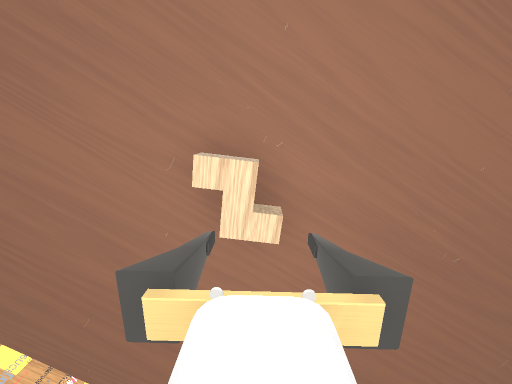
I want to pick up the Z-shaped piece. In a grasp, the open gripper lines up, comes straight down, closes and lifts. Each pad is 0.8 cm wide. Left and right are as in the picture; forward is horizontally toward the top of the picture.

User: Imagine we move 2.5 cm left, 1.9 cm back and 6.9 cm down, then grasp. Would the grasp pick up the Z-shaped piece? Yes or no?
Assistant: No
